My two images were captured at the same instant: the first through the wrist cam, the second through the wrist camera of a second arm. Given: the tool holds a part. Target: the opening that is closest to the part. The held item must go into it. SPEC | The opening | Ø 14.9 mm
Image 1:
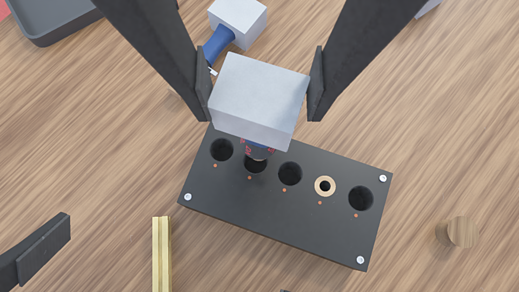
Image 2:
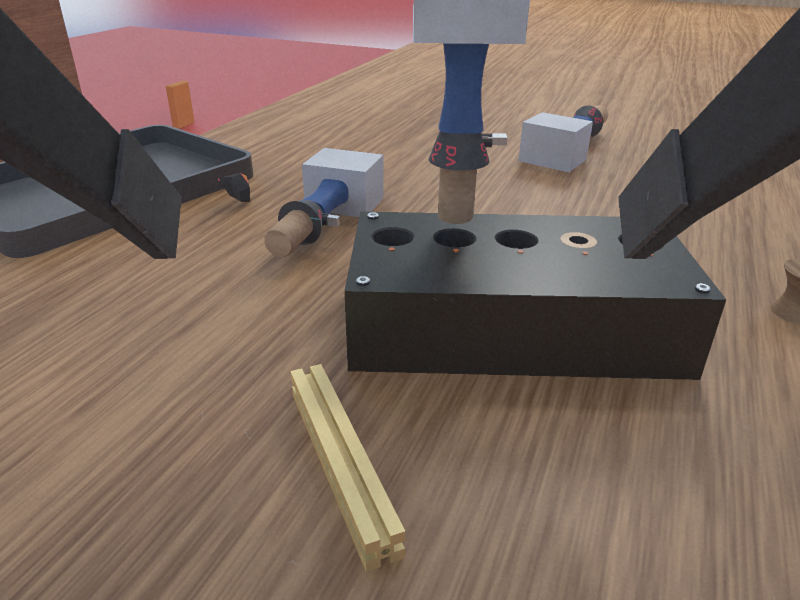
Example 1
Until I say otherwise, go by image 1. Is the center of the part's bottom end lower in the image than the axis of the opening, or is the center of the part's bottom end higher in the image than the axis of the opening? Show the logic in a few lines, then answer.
Bottom at (259, 150), opening at (255, 161)
Gap along the axis ≈ 5.6 mm
Pushed straight in, it lands at (259, 152)
Its miss has a component of 8.7 px toward the top of the picture
Scale that way ≈ 1.55 px/mm
Offset = 8.7 / 1.55 = 5.6 mm
Answer: higher
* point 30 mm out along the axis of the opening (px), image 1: (254, 149)
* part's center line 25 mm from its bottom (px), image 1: (259, 139)
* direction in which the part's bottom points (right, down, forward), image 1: [0.00, 0.26, 0.96]
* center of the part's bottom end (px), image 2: (455, 216)
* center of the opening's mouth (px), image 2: (454, 237)
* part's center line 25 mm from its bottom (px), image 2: (459, 151)
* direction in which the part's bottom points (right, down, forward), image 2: [-0.01, 0.85, 0.52]
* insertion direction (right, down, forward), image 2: [-0.01, 0.85, 0.52]
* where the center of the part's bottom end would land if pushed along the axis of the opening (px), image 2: (454, 230)
